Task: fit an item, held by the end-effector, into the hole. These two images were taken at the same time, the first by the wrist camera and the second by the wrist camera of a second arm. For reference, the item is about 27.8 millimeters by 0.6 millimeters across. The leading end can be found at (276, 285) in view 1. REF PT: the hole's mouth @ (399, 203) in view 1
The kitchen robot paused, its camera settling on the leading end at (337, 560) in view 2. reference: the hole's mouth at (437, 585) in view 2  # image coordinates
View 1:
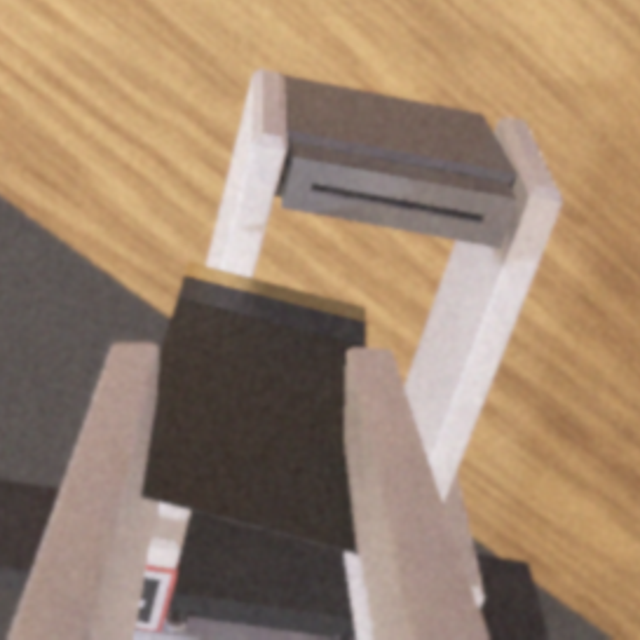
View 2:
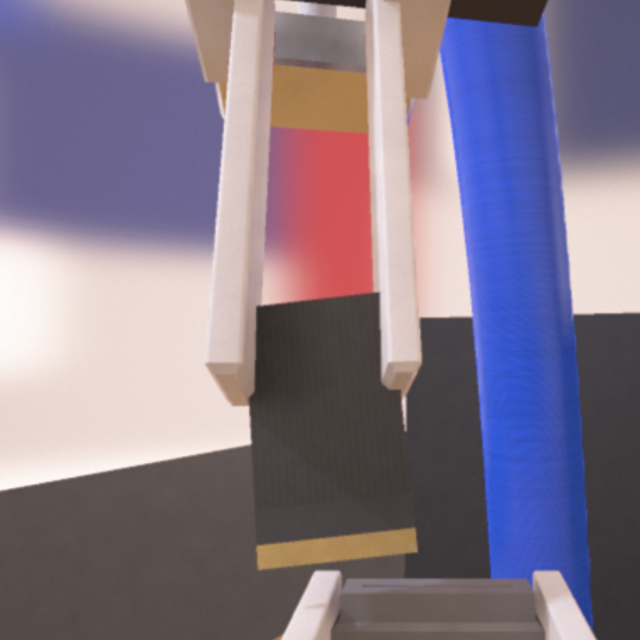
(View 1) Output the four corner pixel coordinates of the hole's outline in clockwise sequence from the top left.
(313, 184), (486, 216), (484, 223), (311, 191)

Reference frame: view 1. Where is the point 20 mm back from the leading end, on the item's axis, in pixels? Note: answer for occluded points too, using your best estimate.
(266, 366)

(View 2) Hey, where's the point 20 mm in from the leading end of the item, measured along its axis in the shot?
(328, 444)

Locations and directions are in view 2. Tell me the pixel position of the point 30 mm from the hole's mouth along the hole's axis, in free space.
(437, 429)

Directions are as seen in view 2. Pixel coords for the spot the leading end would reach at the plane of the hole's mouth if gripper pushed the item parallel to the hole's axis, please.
(337, 609)

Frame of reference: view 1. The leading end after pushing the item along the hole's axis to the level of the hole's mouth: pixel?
(274, 255)

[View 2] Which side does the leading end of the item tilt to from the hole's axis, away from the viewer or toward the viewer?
Toward

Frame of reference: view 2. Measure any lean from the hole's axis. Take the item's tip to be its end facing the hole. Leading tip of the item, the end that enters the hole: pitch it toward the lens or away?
Away

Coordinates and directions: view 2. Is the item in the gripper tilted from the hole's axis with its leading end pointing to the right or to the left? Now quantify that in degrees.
Right, 6 degrees

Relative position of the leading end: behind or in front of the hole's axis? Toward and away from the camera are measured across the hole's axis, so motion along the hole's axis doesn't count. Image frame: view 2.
In front

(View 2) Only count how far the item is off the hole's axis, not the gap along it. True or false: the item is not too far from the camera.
True

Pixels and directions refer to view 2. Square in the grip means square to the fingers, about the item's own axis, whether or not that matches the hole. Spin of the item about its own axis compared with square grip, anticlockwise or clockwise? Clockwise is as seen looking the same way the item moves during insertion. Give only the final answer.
Clockwise

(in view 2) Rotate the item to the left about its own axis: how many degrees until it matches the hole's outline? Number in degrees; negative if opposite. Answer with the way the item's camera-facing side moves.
-1

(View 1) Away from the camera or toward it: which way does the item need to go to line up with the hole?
toward

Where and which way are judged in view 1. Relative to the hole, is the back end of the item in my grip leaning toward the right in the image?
No

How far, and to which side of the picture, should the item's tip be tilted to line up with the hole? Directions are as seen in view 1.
5° to the left
